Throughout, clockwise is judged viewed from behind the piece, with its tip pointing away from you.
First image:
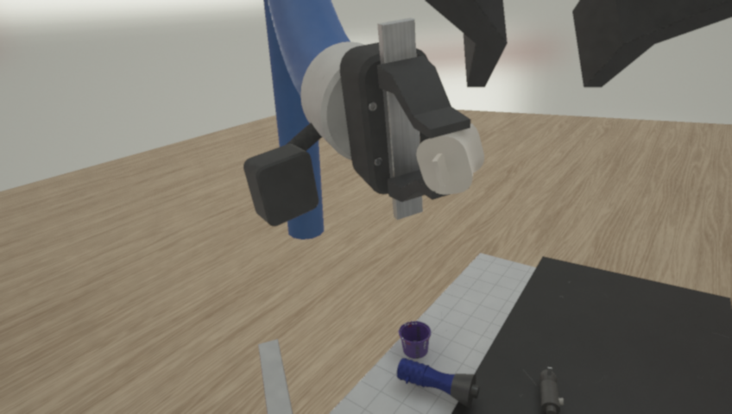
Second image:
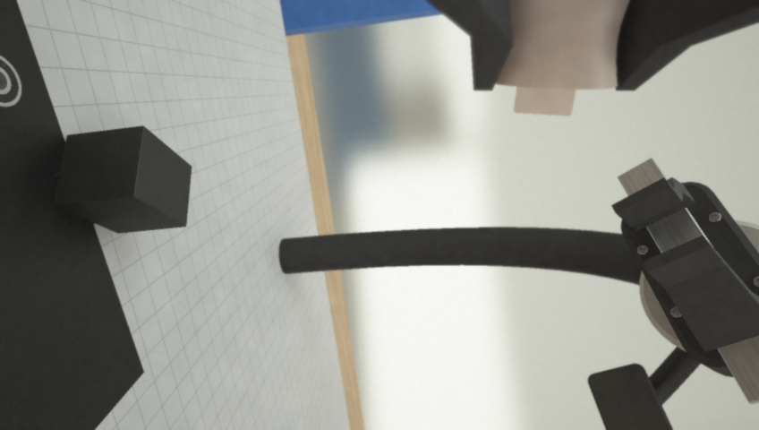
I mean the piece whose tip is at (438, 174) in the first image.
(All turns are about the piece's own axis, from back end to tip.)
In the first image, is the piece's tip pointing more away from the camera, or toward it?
Toward

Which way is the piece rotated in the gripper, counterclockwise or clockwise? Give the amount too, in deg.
Clockwise, 16°
